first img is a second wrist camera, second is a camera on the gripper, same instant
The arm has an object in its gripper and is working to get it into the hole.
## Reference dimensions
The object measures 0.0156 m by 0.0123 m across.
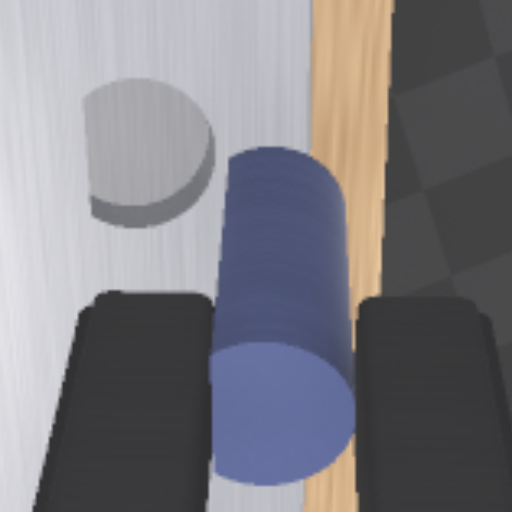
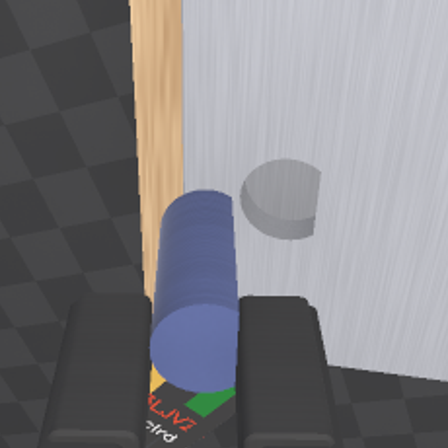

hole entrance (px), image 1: (137, 155)
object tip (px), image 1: (271, 212)
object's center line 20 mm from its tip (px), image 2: (205, 293)
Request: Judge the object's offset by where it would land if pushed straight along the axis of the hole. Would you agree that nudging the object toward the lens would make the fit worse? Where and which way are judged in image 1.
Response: No
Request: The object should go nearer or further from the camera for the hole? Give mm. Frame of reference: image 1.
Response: Nearer, 5.0 mm.
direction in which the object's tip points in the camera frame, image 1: [0.00, -0.59, 0.81]
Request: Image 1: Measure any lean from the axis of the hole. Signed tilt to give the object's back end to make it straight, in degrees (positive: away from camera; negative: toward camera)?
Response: -4°
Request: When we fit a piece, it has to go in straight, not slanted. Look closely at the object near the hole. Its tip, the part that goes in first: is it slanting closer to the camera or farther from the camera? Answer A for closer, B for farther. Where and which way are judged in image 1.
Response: A
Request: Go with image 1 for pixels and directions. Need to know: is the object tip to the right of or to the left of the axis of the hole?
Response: right
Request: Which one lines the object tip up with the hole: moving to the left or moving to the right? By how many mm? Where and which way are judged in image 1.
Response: left, 12.1 mm
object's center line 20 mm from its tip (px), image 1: (267, 321)
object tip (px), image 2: (204, 230)
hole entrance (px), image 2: (287, 201)
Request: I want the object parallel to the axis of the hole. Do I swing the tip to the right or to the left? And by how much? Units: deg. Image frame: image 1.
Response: left, 12 degrees
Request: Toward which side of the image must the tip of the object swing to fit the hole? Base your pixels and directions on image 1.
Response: Left
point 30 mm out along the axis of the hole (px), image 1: (161, 269)
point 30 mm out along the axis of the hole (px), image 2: (267, 305)
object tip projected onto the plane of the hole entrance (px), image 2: (218, 185)
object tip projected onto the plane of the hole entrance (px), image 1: (251, 163)
